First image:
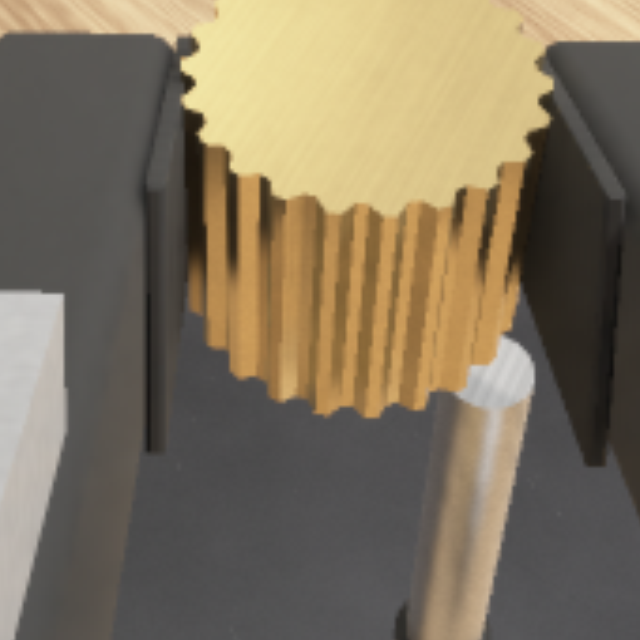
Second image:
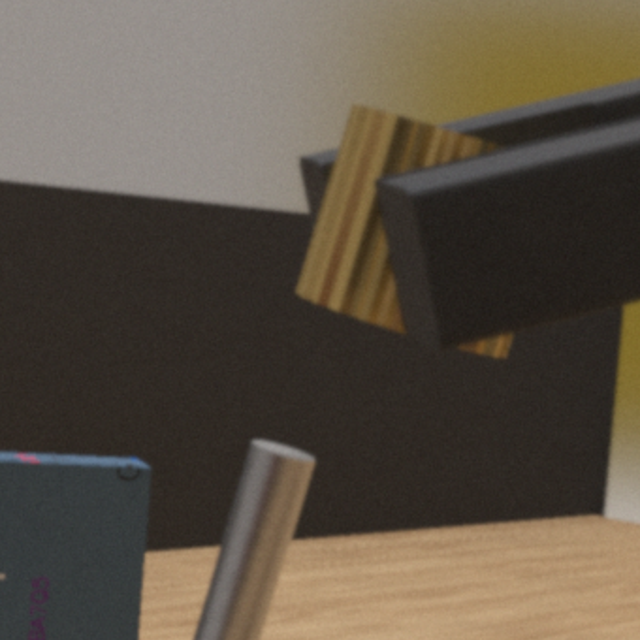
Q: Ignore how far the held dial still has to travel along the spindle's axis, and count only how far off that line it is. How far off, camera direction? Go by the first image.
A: 7 mm too close to the camera.

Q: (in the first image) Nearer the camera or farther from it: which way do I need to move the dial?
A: Farther from it.

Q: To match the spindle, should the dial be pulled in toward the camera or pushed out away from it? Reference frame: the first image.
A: Pushed out

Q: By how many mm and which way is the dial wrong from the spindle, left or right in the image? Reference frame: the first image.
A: 12 mm left

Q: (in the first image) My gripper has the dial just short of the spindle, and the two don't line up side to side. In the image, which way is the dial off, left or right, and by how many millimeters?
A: Left, 12 mm

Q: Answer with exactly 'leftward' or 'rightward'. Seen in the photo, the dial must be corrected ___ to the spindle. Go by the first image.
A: rightward
